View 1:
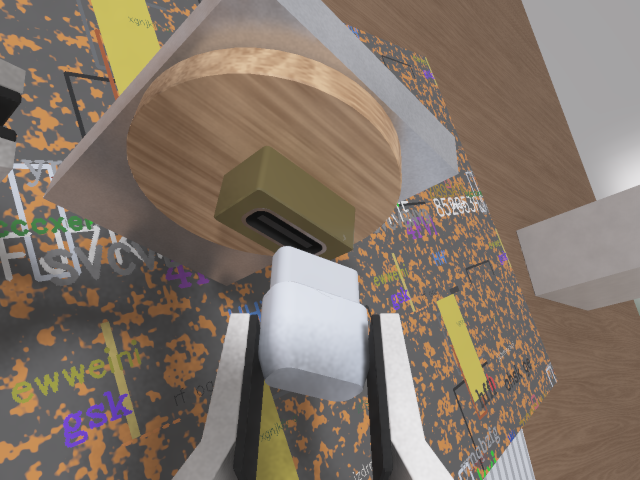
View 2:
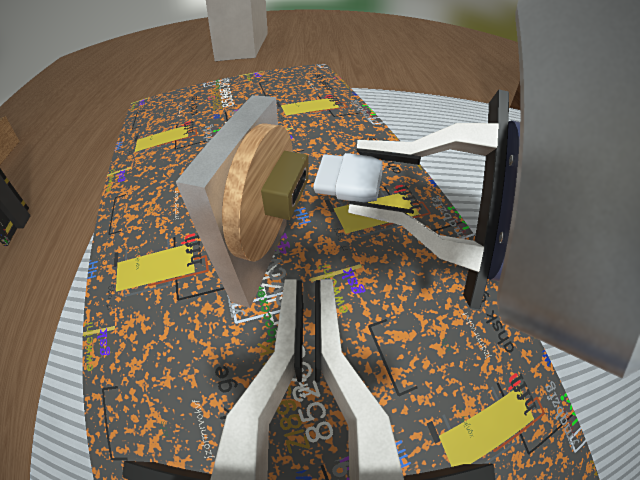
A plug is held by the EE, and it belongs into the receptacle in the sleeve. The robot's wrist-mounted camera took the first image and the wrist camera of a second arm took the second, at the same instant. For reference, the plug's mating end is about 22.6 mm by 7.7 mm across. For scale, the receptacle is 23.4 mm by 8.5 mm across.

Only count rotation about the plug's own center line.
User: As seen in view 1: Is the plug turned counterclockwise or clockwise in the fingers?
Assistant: Clockwise

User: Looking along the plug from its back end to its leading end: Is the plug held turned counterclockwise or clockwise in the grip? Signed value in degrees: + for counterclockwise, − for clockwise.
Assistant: -30.4

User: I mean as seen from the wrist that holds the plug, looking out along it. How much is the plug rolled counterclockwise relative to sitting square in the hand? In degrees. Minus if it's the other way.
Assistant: -30.4

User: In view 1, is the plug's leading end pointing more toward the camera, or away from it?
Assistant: Away
